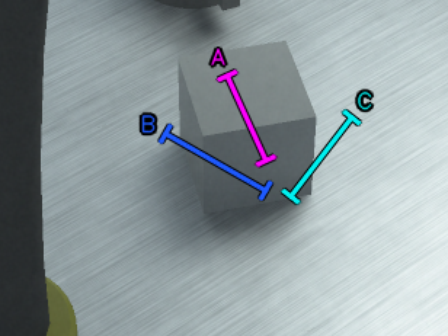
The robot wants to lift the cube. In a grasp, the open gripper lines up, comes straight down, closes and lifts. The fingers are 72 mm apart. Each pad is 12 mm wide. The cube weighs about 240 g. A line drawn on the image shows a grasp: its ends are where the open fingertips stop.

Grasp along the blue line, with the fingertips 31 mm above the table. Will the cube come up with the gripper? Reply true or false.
false
